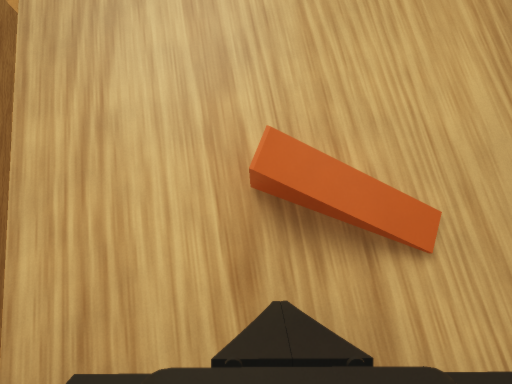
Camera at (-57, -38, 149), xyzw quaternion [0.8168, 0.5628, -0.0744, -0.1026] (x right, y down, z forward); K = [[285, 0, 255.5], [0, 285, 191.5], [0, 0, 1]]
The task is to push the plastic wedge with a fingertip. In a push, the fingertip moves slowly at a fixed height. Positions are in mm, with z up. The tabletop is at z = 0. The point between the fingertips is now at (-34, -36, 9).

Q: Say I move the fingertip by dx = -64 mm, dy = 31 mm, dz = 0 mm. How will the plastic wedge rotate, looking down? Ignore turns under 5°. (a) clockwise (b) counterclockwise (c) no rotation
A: a

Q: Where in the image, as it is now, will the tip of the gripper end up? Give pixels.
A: (288, 165)

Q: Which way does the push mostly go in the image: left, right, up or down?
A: up

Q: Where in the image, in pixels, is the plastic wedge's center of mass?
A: (323, 185)

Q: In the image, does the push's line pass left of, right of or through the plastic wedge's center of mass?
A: Left of it
